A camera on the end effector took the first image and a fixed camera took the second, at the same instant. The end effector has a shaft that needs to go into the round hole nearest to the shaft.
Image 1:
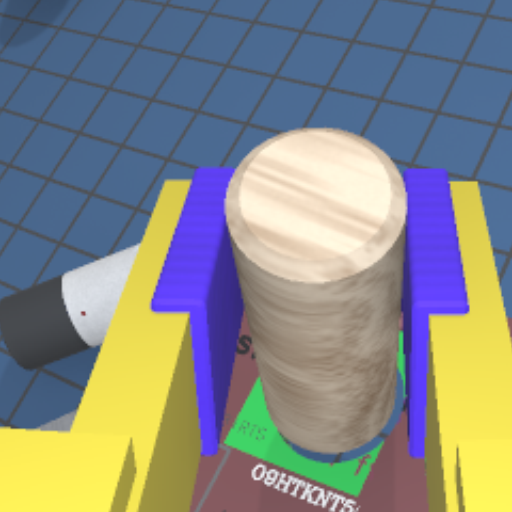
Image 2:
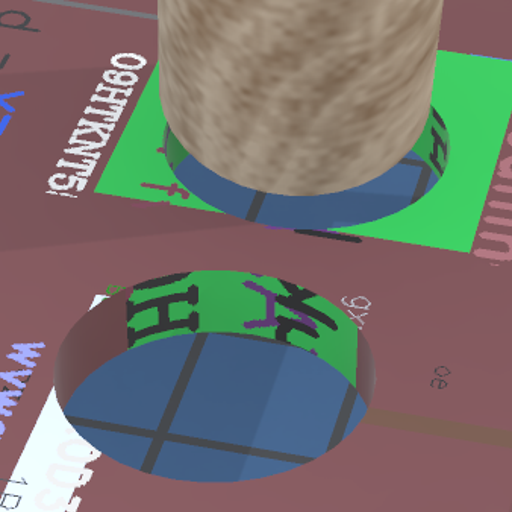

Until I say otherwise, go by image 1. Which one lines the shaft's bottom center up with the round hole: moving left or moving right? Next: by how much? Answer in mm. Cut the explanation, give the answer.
0 mm
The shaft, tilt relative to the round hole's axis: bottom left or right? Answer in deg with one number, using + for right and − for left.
-16
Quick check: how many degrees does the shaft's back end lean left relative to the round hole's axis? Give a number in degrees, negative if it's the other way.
-16
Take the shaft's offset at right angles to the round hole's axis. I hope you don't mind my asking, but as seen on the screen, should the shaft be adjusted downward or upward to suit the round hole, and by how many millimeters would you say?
Upward, 1 mm
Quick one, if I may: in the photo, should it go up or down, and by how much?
Up, 1 mm
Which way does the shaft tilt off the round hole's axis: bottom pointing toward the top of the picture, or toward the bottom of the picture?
Up
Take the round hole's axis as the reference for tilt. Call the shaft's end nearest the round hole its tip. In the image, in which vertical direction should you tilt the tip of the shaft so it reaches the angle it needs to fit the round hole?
Down
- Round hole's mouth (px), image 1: (337, 399)
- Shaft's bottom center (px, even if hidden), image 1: (330, 396)
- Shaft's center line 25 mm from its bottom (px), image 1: (326, 338)
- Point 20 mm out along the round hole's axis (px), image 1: (302, 353)
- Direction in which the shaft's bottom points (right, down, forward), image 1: [0.00, 0.63, 0.78]
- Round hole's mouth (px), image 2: (307, 140)
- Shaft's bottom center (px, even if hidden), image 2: (295, 102)
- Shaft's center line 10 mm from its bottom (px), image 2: (299, 23)
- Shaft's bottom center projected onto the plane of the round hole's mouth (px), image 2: (294, 141)
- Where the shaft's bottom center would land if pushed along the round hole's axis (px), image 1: (337, 405)
